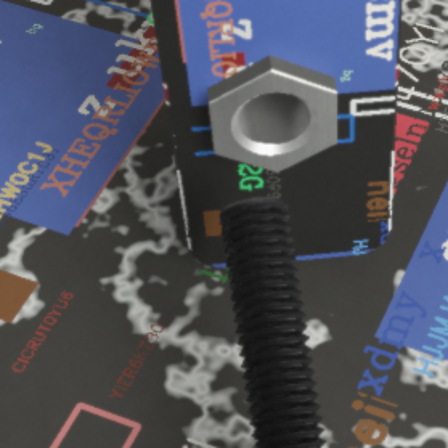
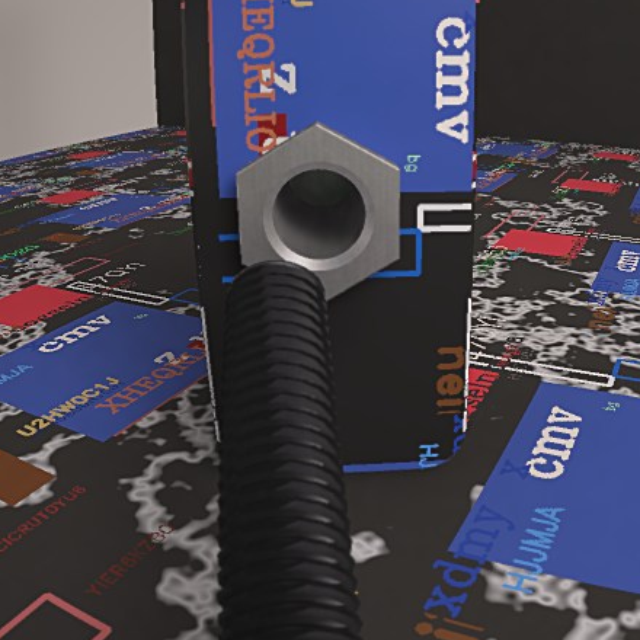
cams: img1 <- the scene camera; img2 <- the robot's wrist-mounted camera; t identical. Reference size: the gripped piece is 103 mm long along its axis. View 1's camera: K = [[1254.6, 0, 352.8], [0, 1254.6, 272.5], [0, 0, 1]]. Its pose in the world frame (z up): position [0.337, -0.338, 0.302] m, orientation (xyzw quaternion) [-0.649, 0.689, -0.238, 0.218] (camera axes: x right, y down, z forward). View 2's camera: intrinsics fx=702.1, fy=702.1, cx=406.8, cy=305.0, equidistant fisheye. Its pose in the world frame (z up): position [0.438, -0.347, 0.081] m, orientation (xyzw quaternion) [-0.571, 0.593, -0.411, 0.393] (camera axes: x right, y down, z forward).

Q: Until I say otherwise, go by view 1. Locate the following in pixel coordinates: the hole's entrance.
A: [274, 124]
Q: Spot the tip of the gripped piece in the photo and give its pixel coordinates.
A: [252, 208]
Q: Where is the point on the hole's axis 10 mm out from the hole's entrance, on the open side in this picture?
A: [278, 149]
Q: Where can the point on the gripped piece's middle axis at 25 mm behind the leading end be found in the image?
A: [266, 293]
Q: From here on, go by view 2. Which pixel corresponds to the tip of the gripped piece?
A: [275, 296]
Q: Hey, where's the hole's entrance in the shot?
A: [318, 217]
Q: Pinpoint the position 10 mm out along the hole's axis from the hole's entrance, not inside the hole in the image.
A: [318, 228]
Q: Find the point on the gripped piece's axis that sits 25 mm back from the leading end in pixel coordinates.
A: [277, 392]
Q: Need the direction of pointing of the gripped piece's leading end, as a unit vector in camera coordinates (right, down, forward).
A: [-0.15, -0.67, 0.73]
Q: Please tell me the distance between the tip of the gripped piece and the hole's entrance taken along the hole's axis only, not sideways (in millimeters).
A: 21.5 mm
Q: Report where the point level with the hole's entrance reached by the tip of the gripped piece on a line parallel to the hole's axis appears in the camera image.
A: [282, 263]
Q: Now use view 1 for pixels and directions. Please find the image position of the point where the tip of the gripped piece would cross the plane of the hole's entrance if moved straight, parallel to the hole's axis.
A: [246, 152]
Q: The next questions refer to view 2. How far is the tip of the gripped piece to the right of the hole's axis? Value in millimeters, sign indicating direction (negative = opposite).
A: -6.5
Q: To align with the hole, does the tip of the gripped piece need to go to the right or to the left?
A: Right
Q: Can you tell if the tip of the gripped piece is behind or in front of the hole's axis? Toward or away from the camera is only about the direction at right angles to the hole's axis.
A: Behind
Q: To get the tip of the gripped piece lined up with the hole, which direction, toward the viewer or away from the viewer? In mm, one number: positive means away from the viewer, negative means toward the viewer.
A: -12.0
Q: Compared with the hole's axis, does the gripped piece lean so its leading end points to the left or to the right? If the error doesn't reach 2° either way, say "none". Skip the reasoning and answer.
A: Left
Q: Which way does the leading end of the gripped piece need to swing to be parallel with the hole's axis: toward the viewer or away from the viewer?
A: Away
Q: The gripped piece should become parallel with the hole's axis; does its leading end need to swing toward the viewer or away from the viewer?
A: Away
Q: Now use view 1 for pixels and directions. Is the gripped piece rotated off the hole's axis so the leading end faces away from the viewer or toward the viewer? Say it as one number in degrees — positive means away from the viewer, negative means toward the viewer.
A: -21.8
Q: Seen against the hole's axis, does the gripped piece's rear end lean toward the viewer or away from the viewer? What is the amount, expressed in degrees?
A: Away, 21.8°
